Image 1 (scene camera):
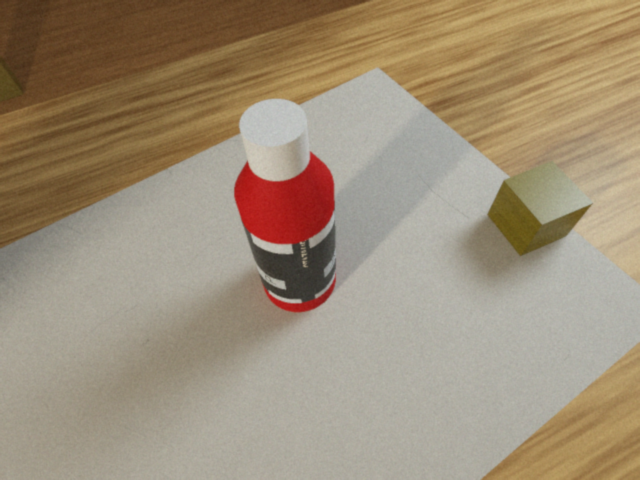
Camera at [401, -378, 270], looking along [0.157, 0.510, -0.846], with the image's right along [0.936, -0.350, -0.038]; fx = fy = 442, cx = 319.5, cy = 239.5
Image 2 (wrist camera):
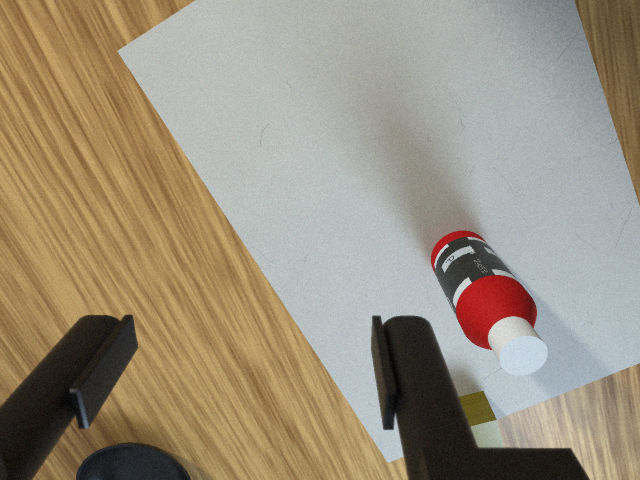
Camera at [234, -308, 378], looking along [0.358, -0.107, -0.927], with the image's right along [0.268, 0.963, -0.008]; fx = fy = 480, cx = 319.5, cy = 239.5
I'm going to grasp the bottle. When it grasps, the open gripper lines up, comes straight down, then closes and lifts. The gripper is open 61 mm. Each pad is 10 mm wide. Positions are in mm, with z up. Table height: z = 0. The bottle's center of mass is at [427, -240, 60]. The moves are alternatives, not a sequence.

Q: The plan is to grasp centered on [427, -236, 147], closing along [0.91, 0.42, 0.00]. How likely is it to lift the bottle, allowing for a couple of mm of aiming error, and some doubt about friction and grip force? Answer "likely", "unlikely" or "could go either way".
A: unlikely

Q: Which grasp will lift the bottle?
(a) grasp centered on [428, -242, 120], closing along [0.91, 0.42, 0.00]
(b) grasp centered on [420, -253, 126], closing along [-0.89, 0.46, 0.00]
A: (a)

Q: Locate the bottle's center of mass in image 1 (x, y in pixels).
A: [291, 229]
